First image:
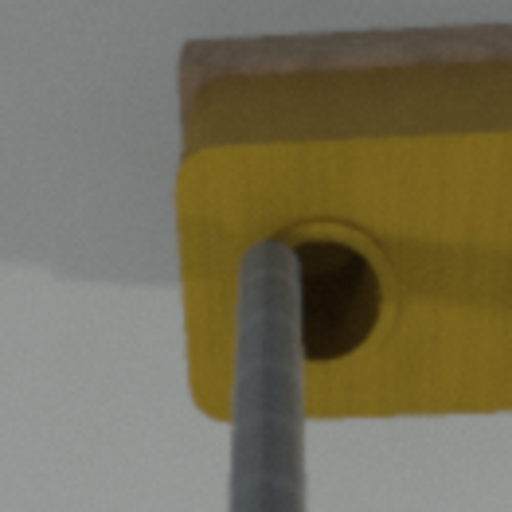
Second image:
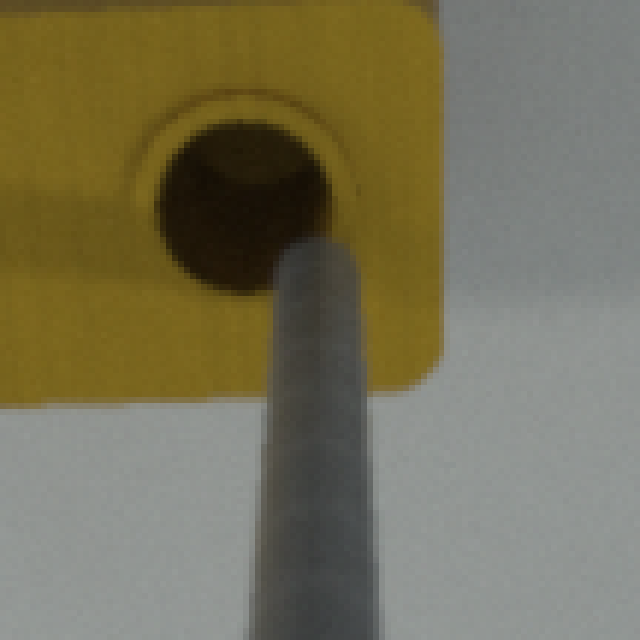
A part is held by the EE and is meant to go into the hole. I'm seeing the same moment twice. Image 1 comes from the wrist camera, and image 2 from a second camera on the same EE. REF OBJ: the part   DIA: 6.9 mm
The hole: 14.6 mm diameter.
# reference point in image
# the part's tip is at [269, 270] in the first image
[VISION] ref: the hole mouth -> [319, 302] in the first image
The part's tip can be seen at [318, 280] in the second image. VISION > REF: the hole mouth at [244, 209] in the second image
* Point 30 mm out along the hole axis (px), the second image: [230, 350]
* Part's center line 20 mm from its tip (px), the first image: [268, 354]
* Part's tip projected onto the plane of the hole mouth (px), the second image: [318, 267]
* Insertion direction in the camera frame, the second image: [0.03, -0.53, 0.84]
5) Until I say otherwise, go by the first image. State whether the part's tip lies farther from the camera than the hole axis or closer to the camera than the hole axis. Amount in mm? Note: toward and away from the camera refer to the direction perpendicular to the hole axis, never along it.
5.2 mm closer
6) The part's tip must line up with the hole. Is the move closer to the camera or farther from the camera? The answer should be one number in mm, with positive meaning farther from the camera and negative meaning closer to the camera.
5.2
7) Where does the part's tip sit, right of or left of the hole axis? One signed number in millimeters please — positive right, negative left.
-5.7
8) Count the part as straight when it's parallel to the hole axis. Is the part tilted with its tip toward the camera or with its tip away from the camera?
It's tilted 5° with its tip toward the camera.
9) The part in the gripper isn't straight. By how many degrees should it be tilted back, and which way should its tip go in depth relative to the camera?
5°, tip away from the camera
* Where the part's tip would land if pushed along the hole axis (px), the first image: [269, 261]
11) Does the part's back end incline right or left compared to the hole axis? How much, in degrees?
0°
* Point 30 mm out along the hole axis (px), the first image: [328, 411]
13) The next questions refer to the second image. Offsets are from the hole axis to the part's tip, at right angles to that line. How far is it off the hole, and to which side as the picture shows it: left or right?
6.3 mm to the right
